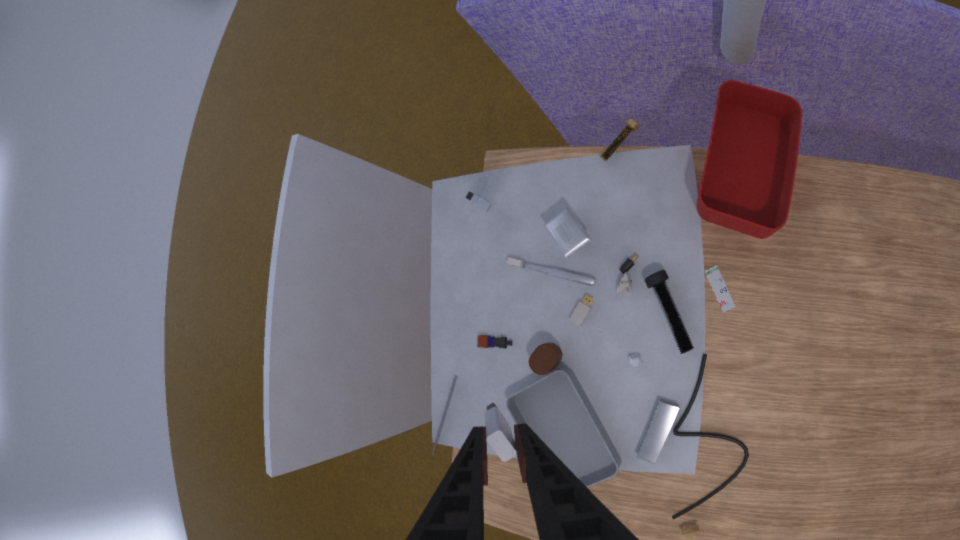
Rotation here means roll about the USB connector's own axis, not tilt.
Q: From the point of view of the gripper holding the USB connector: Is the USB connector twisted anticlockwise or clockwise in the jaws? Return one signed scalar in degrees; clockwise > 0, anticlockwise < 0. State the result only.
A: -30

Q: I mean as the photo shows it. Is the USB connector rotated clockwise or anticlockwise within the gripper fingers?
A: Anticlockwise

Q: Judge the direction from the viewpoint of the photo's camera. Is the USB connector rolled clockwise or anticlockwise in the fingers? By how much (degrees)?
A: 30° anticlockwise
